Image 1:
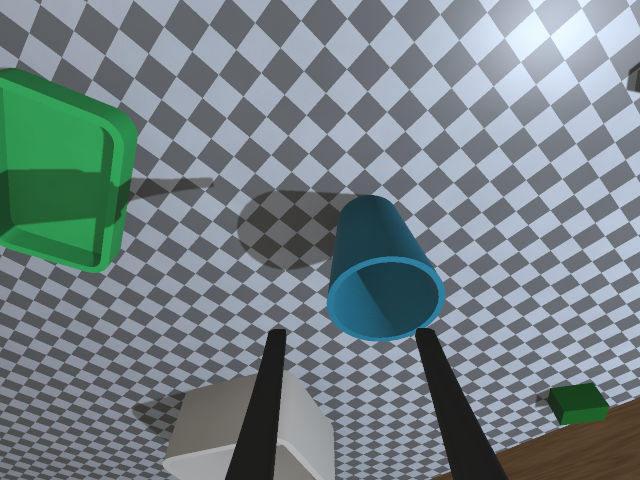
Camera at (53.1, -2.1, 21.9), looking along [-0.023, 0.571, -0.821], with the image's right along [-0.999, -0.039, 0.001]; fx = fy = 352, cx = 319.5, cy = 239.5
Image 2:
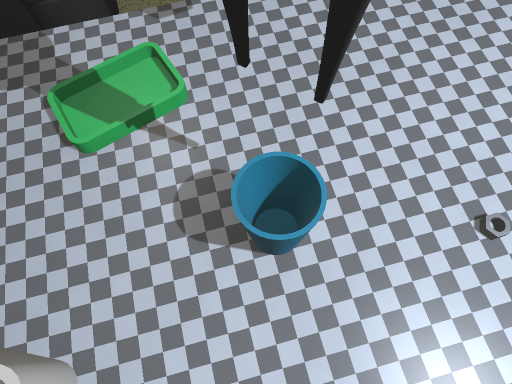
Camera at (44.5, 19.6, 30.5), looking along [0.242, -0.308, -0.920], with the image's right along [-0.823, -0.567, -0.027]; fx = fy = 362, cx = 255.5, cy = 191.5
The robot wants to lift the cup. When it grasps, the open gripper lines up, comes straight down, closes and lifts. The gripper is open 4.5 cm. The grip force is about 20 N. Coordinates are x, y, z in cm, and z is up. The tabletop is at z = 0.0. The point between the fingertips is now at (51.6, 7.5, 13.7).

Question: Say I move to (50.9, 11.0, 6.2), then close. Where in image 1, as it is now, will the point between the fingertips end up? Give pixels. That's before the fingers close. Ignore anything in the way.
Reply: (348, 270)

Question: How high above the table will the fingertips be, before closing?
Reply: 6.2 cm

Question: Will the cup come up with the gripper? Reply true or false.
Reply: true
